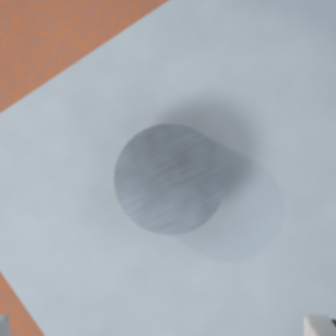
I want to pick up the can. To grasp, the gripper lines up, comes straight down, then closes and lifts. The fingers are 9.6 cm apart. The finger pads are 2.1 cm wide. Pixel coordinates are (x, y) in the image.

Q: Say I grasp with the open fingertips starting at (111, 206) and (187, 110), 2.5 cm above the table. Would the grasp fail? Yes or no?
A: No
